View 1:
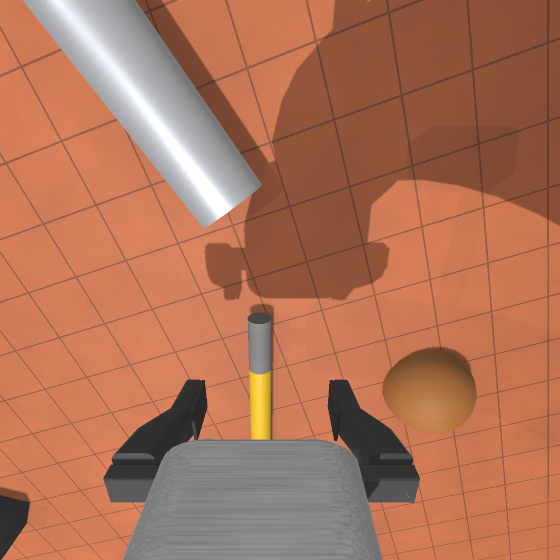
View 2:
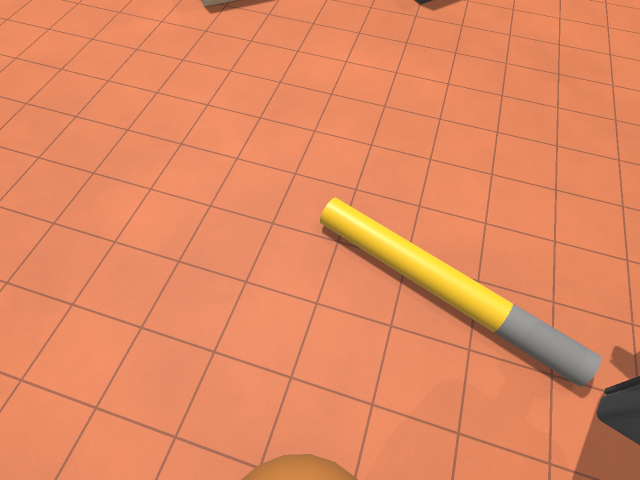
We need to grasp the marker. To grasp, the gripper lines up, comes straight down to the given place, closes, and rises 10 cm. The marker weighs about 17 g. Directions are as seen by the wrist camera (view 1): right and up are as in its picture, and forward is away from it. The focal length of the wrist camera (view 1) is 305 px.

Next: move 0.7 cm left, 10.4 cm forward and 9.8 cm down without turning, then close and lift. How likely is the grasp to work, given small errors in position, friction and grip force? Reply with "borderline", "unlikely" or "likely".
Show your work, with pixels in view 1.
Open fingertips: (228, 464) and (300, 464)
Their height above the table: 0.8 cm
Way in: clear.
The fingers overlap it by 0.8 cm from their tips.
Width at the pads: 1.5 cm
Once gripped, the pads press on it about 5° from head-on.
Weight: about 17 g
Center of mass: (260, 399), 6.7 cm horizontally from the middle of where it's gripped
The pads can hold that.
Answer: likely

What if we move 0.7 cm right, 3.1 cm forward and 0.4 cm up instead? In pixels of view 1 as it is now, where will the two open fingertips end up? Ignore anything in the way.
(230, 367) and (332, 367)

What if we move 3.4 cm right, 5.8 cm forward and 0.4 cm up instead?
(276, 356) and (364, 356)

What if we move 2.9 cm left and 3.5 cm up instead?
(149, 323) and (270, 323)

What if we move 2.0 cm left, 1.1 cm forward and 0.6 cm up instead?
(173, 374) and (287, 374)

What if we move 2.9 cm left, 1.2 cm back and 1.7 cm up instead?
(137, 366) and (269, 366)

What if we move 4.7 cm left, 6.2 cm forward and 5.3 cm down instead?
(160, 436) and (247, 436)
